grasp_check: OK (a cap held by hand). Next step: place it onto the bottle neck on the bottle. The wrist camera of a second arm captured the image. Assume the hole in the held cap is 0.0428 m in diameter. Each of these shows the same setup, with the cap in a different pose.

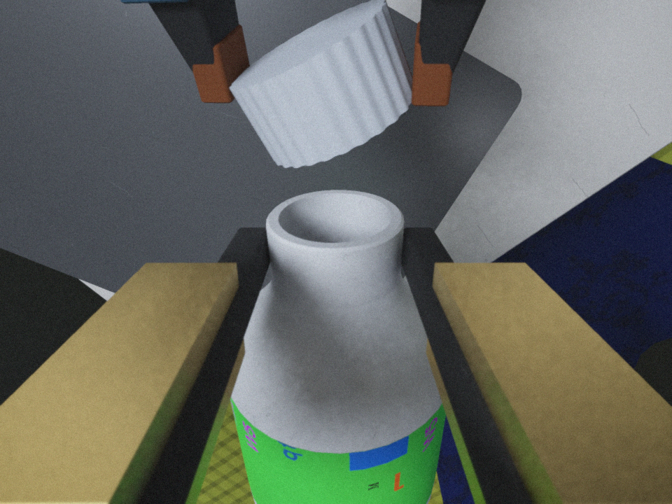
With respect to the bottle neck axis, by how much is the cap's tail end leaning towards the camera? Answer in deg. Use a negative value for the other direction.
+6
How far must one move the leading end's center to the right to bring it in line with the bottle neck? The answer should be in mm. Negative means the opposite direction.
-3
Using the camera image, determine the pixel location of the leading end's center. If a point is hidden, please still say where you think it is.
(341, 121)

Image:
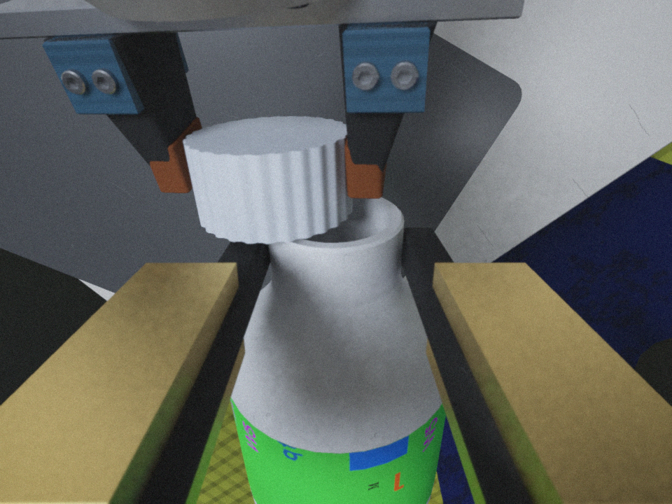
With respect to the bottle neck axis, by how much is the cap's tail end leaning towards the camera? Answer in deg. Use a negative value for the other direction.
-2
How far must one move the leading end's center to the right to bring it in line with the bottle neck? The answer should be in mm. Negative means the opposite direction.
+18
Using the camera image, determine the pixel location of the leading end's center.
(277, 208)

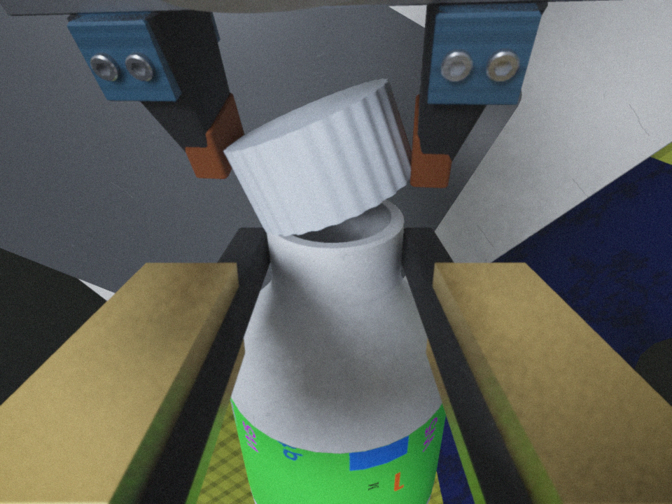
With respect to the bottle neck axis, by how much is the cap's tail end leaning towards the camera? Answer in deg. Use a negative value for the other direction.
-5
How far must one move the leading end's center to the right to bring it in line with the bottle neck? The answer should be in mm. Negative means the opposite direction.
-1
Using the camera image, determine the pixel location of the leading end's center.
(337, 192)

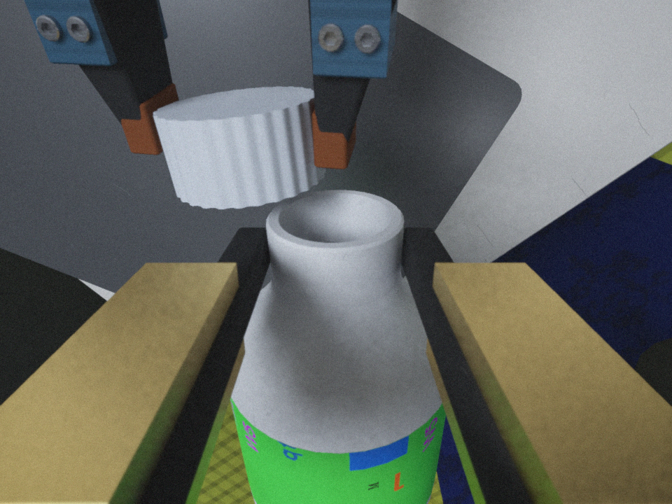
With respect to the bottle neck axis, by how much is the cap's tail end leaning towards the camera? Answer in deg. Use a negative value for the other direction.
-1
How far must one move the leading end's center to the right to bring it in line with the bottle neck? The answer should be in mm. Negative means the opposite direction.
+25
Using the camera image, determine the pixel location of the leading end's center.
(252, 178)

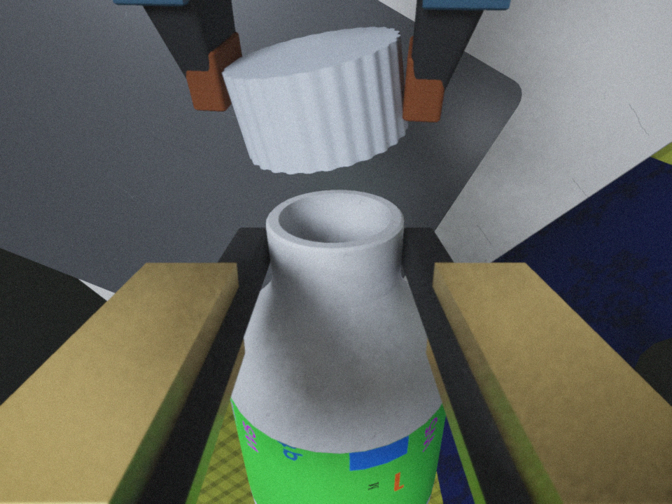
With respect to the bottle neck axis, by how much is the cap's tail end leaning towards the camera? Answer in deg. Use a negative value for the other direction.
+6
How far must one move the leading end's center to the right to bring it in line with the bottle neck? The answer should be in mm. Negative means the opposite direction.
+1
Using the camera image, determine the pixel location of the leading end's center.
(327, 136)

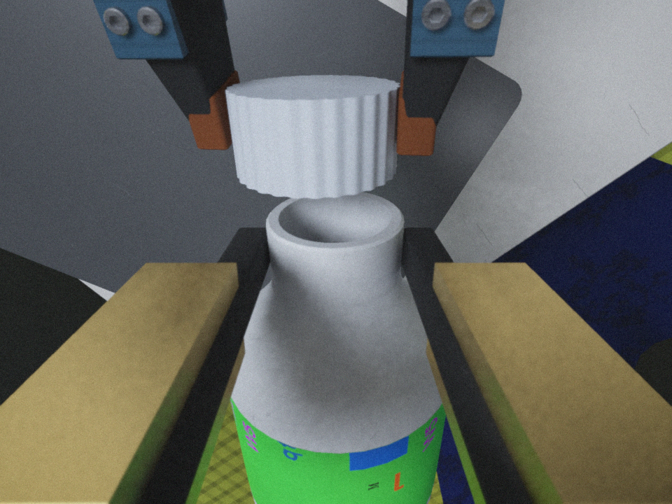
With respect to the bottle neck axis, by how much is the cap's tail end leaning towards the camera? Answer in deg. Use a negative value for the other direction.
-1
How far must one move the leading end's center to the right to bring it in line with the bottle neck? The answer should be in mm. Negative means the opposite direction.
+5
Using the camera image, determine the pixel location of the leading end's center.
(317, 169)

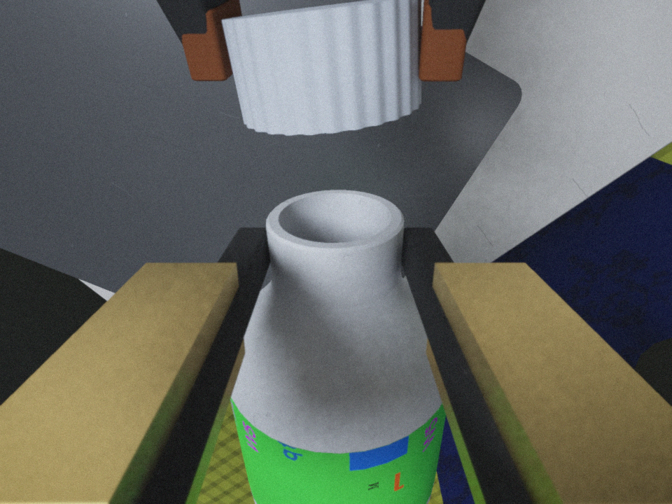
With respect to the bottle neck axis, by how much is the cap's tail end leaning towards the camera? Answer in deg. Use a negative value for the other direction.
+1
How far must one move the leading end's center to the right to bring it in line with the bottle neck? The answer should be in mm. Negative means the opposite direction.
0
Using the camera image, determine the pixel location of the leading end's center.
(331, 108)

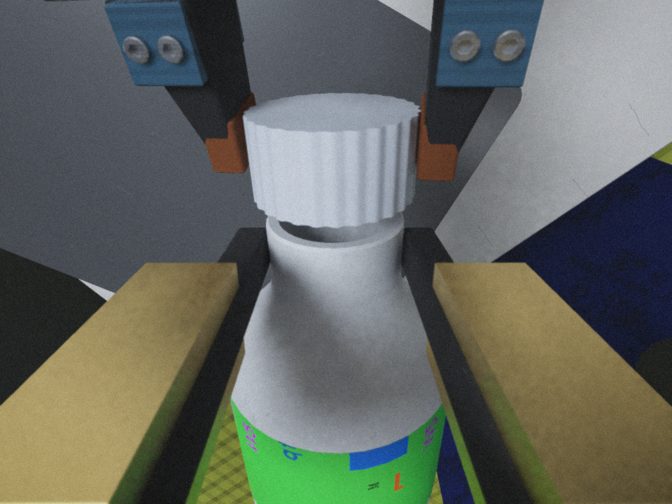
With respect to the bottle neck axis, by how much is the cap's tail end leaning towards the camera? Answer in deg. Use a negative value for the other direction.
0
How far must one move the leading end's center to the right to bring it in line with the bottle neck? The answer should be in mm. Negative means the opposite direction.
0
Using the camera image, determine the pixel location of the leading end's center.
(334, 191)
